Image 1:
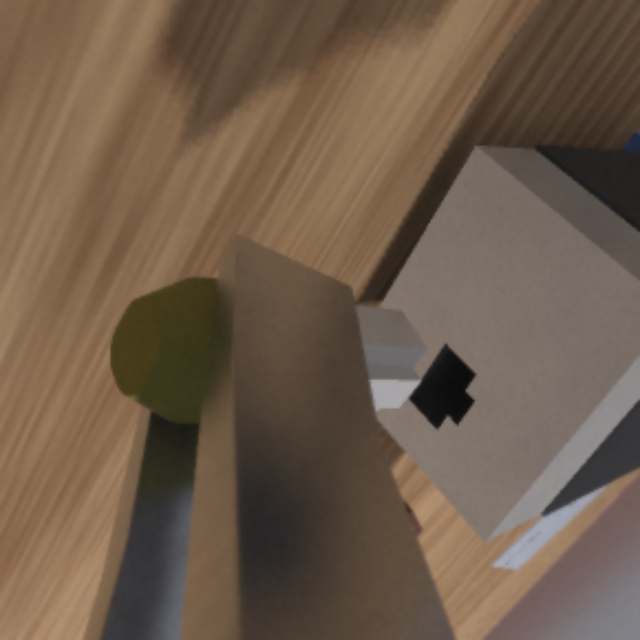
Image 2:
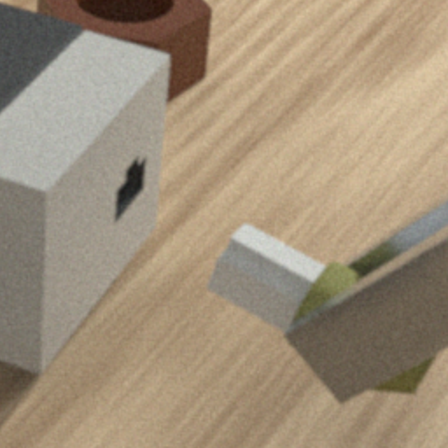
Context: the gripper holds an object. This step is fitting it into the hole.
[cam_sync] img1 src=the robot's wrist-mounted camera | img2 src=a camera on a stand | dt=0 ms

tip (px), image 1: (390, 361)
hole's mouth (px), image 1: (441, 387)
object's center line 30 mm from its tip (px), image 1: (187, 350)
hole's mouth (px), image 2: (130, 189)
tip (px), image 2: (227, 256)
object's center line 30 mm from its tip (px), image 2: (393, 347)
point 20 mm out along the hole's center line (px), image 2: (239, 224)
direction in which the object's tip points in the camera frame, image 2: [-0.85, -0.47, 0.23]
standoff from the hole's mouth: 22 mm
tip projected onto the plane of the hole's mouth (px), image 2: (101, 215)
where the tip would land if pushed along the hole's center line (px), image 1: (489, 340)
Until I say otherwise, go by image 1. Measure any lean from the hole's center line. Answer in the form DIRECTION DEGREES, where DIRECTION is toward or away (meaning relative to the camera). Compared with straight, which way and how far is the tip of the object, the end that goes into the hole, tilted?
toward 2.7
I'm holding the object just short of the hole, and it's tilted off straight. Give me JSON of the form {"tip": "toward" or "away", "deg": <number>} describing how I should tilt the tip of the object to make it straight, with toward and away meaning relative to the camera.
{"tip": "away", "deg": 2.7}
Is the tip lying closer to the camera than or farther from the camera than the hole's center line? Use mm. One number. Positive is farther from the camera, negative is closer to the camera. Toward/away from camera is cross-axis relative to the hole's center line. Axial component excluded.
-11
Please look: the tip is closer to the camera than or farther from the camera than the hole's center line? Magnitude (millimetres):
closer, 11 mm
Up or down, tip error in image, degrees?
Down 11.0°
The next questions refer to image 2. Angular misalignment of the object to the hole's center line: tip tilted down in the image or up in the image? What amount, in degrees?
up, 10.8 degrees
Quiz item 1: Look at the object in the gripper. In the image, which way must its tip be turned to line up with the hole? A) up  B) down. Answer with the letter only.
B
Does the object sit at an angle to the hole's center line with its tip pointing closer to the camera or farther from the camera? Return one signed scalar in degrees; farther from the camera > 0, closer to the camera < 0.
-3.2
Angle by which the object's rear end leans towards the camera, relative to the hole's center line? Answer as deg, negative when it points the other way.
-3.2
